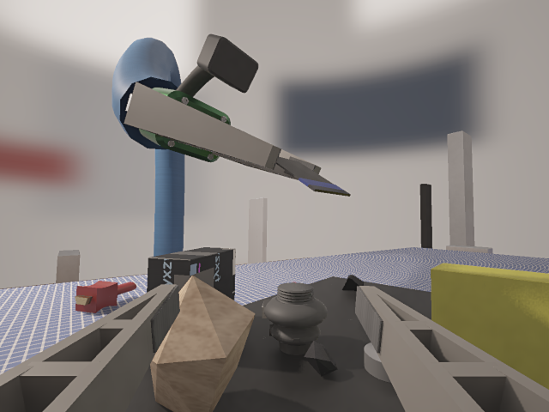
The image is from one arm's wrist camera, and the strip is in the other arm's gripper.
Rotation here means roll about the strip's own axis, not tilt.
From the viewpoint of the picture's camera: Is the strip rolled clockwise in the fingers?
No
